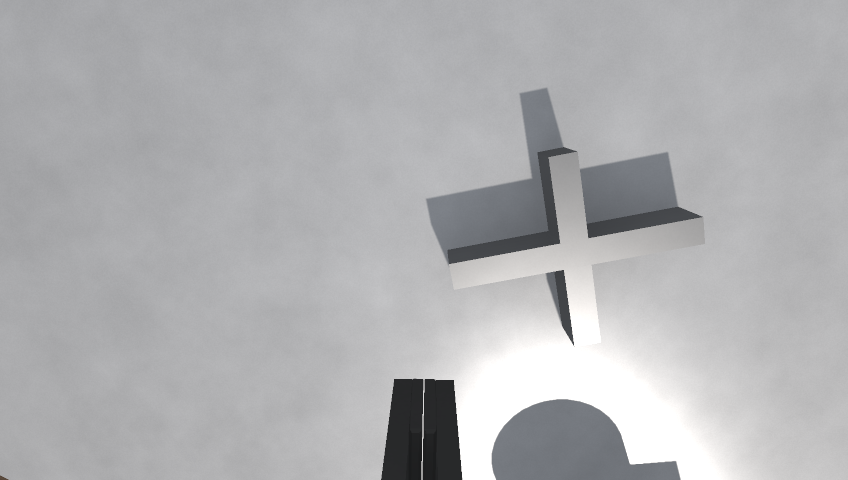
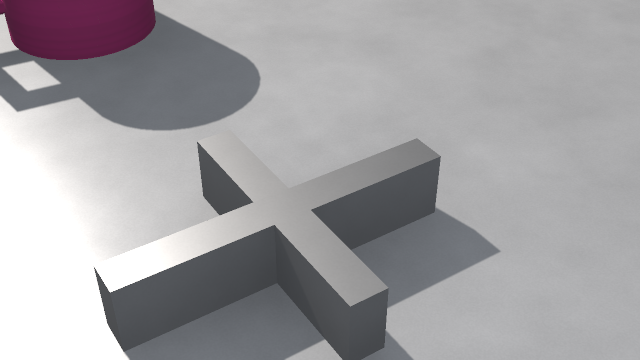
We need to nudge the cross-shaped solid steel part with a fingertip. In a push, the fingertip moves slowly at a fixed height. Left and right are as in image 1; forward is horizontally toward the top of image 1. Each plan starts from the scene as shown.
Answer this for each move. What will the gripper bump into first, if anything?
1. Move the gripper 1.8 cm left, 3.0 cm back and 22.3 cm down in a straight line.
The table
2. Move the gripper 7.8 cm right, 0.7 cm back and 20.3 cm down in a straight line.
The cross-shaped solid steel part
